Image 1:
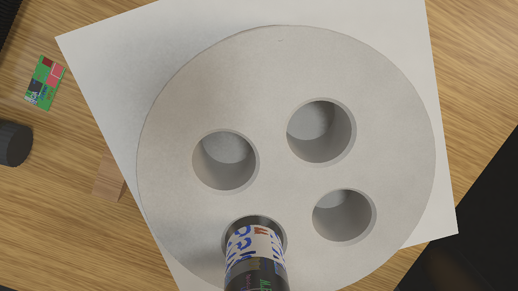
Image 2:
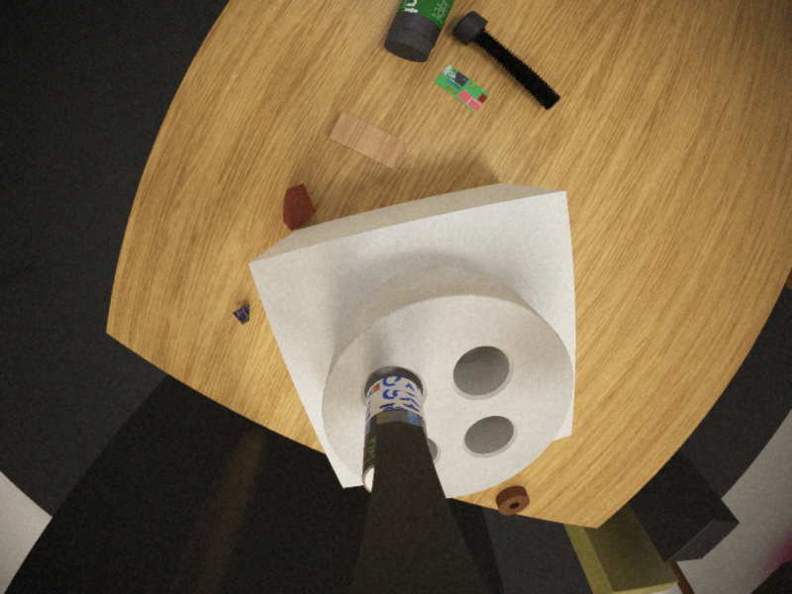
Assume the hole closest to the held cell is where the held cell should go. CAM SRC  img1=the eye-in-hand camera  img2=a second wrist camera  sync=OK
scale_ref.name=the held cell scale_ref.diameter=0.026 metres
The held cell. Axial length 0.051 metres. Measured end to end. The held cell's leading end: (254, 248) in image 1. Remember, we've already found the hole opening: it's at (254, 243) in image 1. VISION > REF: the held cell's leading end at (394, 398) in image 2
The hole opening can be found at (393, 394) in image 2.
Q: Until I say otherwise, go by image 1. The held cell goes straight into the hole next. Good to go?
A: Yes. It's lined up and straight, so slide it straight in.
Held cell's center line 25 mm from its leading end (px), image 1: (256, 286)
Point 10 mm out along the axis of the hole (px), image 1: (254, 256)
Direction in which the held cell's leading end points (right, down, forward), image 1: [-0.05, -0.33, 0.94]
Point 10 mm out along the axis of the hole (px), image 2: (394, 406)
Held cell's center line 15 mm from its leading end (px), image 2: (395, 419)
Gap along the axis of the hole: 3.9 mm
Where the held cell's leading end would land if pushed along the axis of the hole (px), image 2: (393, 394)
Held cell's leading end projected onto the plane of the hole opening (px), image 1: (254, 243)
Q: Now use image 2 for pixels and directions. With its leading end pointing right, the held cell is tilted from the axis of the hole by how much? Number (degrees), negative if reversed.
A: 0
